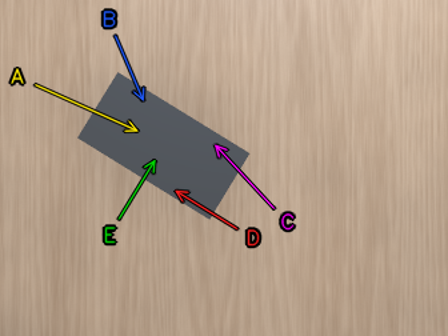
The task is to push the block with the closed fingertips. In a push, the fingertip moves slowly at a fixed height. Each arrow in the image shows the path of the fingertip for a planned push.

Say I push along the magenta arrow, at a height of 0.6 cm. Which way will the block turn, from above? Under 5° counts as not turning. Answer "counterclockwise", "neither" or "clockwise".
counterclockwise
